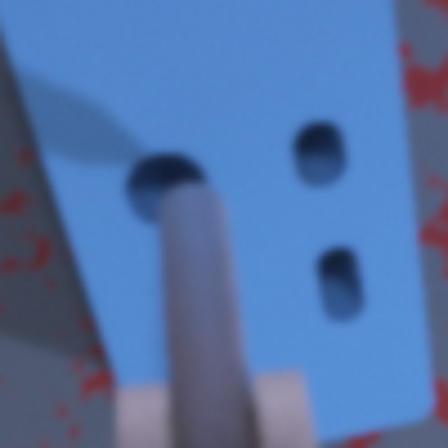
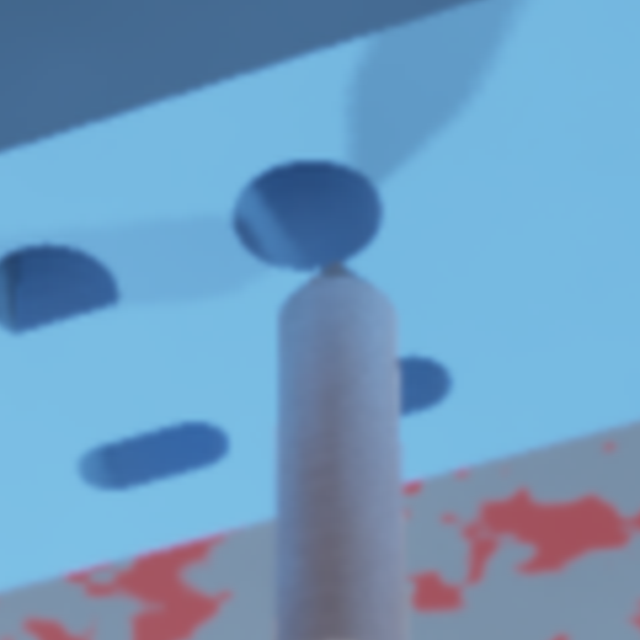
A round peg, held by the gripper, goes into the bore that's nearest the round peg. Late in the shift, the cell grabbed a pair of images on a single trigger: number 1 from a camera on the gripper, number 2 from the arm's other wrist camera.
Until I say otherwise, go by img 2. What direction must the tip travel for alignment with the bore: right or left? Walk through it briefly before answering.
Tip at [336, 271], bore at [307, 216]
Gap along the axis ≈ 3.0 mm
Pushed straight in, it lands at [333, 241]
Its miss has a component of 23.8 px right
Scale that way ≈ 14.6 px/mm
Offset = 23.8 / 14.6 = 1.6 mm
Final answer: left
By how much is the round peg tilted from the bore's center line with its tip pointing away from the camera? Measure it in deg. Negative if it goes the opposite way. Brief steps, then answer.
Tip at [336, 271]
30 mm back along its center line: [340, 617]
If it were straight, that would be at [367, 625]
The difference has a component of 9.2 px towards the camera
At about 10.01 px/mm, that's 9.2 / 10.01 = 0.9 mm
Its rear end leans asin(0.9 / 30) = 2° that way, so its tip points away from the camera
Final answer: 2
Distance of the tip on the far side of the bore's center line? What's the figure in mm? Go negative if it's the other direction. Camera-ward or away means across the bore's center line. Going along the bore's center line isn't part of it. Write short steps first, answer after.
Img 2: tip at [336, 271], bore at [307, 216]
Img 1: tip at [190, 191], bore at [166, 190]
Let g be the gap along the axis, d the offset away from img 2's camera, and s the offset to the right in img 2
s ≈ 1.6 mm
In img 2 it looks 3.9 mm out along the axis: 0.68 g + 0.73 d - 0.01 s = 3.9
In img 1 it looks 2.8 mm across the axis (right is positive): 0.98 d + 0.18 s = 2.8
Solving: g = 3.0 mm, d = 2.6 mm
Final answer: 2.6
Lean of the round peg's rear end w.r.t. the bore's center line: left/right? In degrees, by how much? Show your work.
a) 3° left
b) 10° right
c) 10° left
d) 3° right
Tip at [336, 271]
30 mm back along its center line: [340, 617]
If it were straight, that would be at [367, 625]
The difference has a component of 26.2 px left
At about 16.85 px/mm, that's 26.2 / 16.85 = 1.6 mm
Its rear end leans asin(1.6 / 30) = 3° that way, so its tip points right
Final answer: a
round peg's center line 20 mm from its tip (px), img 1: [200, 292]
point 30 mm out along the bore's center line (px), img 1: [188, 336]
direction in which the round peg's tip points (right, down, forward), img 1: [-0.08, -0.69, 0.72]
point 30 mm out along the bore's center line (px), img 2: [334, 562]
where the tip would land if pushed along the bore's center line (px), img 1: [188, 178]
